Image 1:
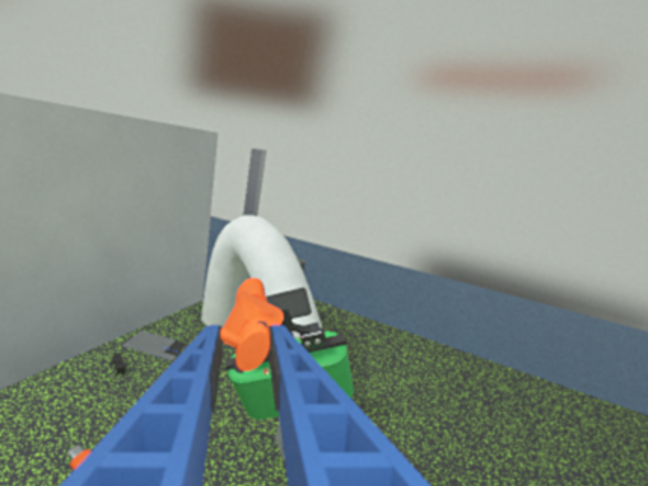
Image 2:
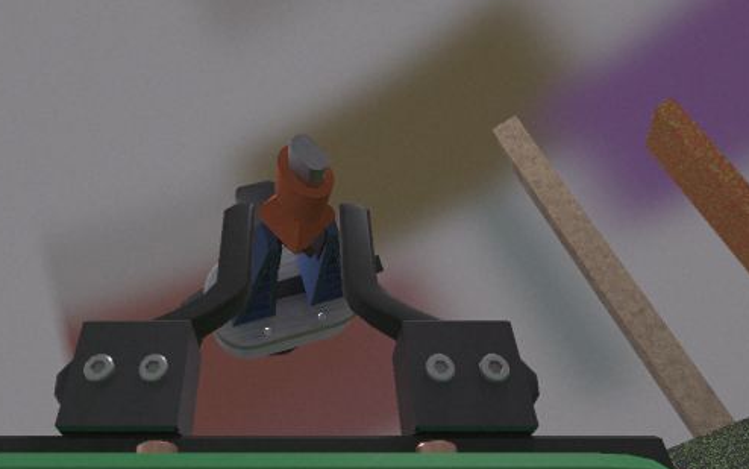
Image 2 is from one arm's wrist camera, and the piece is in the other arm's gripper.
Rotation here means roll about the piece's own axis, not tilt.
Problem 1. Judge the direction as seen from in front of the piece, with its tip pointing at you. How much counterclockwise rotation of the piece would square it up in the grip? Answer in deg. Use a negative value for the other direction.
-27
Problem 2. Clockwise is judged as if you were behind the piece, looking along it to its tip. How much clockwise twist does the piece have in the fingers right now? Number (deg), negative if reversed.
27
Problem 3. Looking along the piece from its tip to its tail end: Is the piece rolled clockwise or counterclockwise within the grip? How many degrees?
Counterclockwise, 27°
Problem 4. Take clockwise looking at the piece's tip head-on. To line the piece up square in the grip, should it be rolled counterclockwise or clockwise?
Clockwise
